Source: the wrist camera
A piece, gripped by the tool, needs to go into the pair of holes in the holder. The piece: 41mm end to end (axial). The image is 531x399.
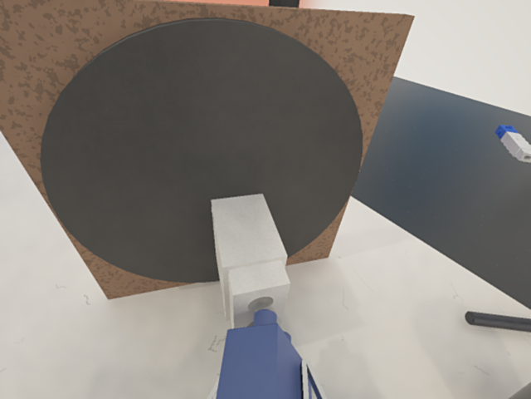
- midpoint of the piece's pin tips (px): [273, 325]
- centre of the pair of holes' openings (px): [259, 314]
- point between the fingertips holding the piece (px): [270, 360]
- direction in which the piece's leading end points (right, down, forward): [0.06, -0.63, 0.78]
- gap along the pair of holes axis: 0.42 cm
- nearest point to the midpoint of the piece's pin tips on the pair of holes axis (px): [262, 325]
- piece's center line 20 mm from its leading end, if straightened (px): [290, 386]
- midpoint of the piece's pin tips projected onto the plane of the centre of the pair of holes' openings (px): [270, 314]
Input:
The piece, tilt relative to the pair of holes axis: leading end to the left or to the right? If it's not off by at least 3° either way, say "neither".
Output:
right
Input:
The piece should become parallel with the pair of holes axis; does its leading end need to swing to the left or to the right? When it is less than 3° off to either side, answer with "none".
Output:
left
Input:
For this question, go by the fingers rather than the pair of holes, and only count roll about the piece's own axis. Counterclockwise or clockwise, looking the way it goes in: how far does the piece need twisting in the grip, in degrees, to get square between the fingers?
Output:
clockwise, 24.2 degrees
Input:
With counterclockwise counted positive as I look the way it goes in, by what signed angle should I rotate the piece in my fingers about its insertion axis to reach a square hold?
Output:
-24.2°
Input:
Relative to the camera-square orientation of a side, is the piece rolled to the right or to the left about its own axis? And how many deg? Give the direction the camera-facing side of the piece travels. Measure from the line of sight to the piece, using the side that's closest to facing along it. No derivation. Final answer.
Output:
left, 20.5°
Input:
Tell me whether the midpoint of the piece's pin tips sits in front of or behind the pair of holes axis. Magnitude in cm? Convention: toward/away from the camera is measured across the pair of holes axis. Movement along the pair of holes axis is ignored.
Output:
behind, 0.25 cm
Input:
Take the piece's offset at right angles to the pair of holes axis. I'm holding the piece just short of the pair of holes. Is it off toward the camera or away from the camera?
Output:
It's off away from the camera.
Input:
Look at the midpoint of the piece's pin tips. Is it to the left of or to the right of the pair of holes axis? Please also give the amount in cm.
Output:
right, 0.40 cm
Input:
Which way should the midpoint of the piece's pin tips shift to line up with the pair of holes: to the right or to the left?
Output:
left
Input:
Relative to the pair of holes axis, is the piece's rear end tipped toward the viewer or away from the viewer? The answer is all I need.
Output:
toward
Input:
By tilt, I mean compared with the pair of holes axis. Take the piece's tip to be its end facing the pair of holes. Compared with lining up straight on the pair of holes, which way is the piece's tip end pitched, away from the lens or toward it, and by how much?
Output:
Away from the lens, 5.0°
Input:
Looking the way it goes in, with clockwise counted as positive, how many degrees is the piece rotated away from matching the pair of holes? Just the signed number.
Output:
-24.2
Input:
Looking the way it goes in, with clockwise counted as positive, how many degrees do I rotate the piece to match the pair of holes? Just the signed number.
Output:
+24.2
